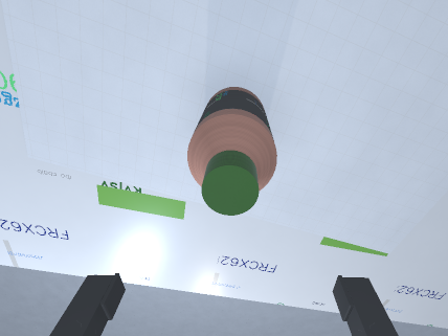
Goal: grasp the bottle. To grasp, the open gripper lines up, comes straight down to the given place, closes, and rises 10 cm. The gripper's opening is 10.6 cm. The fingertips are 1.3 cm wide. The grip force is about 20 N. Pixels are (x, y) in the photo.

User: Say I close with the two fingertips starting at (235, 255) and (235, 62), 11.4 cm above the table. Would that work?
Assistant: Yes
